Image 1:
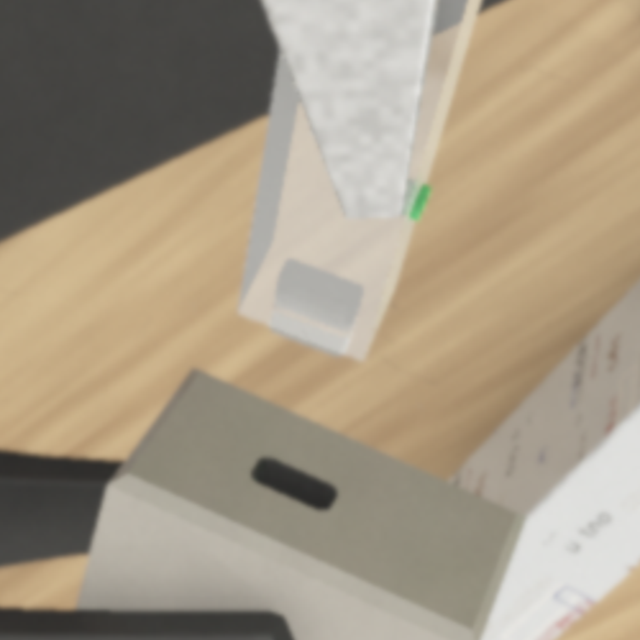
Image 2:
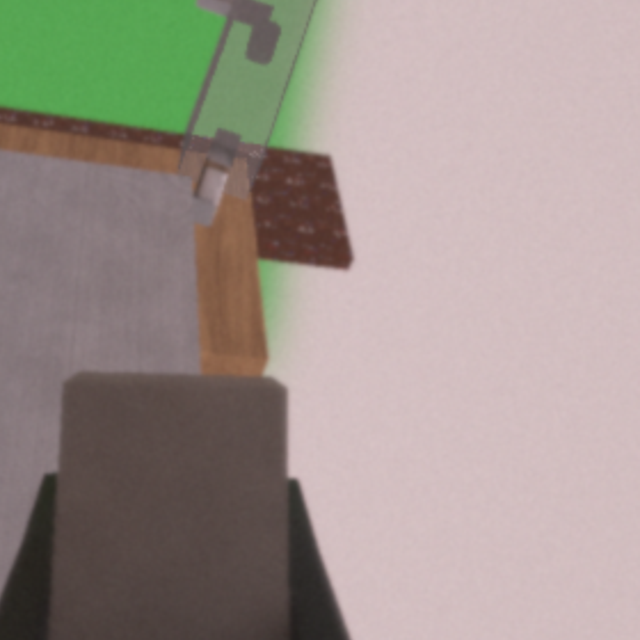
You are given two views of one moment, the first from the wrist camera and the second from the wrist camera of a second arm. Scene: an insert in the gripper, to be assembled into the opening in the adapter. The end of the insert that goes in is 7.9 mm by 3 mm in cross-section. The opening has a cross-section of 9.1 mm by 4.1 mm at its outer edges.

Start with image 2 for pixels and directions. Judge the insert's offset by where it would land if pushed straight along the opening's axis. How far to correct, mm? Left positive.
1.9 mm

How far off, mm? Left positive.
-1.9 mm

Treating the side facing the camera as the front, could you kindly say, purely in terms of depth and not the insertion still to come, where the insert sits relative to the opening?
In front of it

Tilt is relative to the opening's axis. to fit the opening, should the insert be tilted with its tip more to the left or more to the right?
right
